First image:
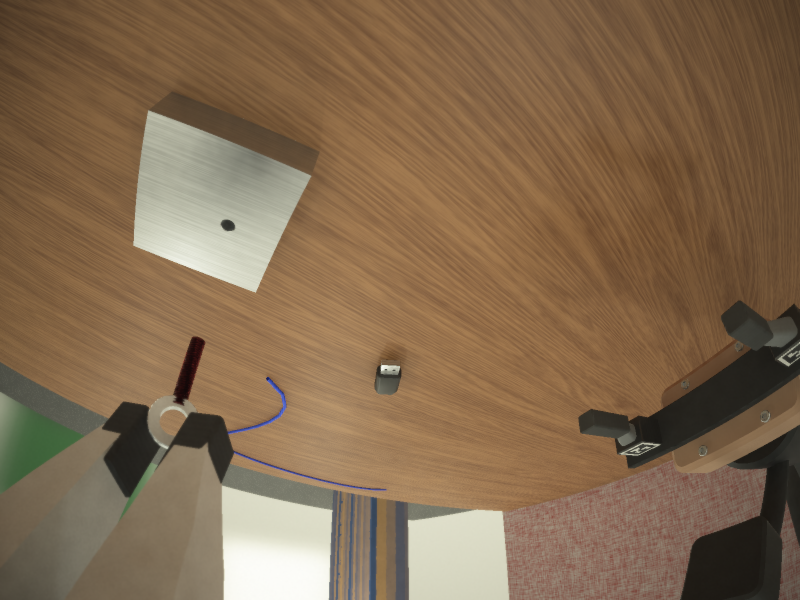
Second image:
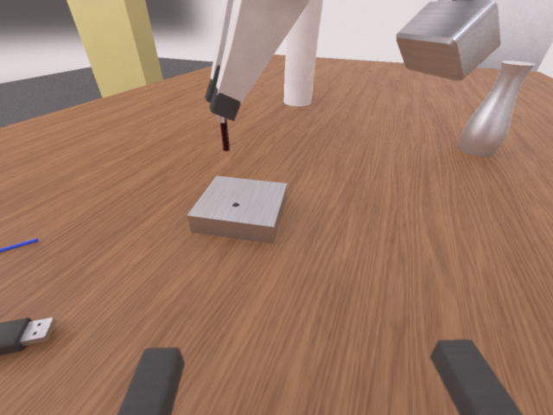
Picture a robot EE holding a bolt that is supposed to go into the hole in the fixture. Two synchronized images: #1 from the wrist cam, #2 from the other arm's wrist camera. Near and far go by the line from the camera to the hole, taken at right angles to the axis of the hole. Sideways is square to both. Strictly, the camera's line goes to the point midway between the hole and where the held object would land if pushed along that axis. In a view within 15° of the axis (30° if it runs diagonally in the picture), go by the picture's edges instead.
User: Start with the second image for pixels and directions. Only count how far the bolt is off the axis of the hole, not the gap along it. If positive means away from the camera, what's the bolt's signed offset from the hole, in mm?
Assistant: -5.3 mm

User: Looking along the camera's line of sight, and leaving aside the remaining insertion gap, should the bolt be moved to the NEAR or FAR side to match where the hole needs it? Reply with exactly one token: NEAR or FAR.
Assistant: FAR

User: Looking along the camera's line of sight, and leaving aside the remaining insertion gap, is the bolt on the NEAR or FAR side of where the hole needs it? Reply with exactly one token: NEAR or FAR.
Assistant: NEAR

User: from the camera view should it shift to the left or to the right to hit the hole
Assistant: to the right

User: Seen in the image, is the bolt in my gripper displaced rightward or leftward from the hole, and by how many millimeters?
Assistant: Leftward, 2.6 mm
